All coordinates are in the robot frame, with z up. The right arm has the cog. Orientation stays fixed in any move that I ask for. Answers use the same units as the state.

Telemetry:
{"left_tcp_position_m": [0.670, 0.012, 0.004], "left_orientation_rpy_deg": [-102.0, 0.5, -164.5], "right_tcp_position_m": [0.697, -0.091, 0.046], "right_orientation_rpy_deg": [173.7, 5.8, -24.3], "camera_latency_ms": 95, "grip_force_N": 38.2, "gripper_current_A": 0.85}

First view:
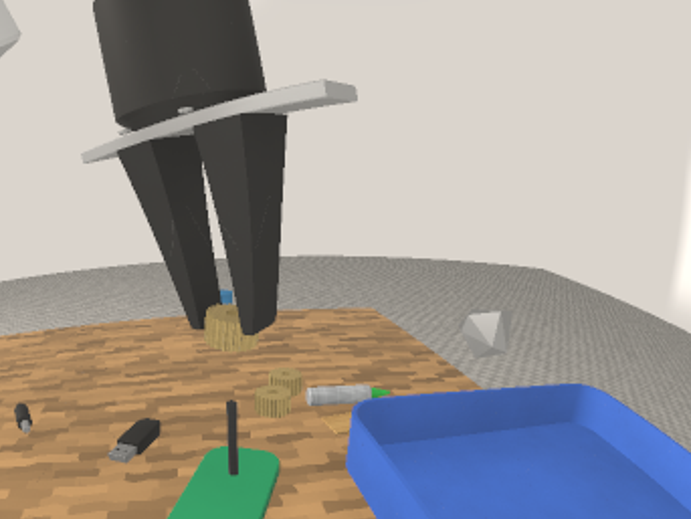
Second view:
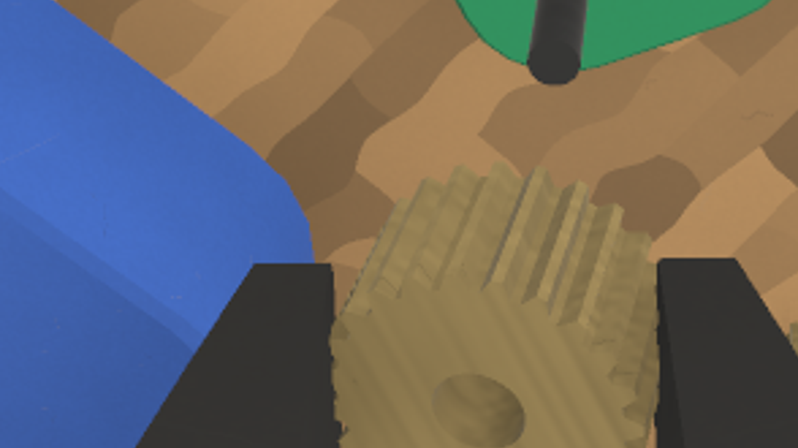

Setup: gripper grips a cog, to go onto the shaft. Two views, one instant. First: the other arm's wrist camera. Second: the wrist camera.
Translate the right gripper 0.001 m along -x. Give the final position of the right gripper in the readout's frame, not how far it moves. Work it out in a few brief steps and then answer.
Now at [0.697, -0.091, 0.046]
Move by [-0.001, 0.000, 0.000]
x: 0.697 - 0.001 = 0.696
y: -0.091 + 0.000 = -0.091
z: 0.046 + 0.000 = 0.046
Answer: [0.696, -0.091, 0.046]
